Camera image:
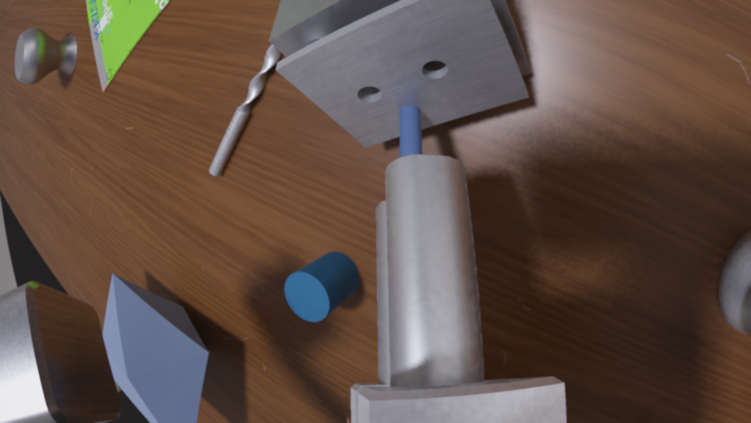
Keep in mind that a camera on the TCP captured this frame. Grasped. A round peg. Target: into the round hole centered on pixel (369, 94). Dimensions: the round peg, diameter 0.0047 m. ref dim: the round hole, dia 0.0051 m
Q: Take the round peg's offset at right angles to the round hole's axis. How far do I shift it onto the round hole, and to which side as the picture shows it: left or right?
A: 9 mm to the left
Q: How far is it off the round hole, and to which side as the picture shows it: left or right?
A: 9 mm to the right
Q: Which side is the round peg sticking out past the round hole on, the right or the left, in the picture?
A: right
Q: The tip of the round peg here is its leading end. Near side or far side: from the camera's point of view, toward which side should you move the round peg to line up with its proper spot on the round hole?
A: Near side
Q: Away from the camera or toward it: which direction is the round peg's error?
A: Away from the camera.
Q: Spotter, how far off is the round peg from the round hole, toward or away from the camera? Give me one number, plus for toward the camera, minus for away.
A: -6 mm
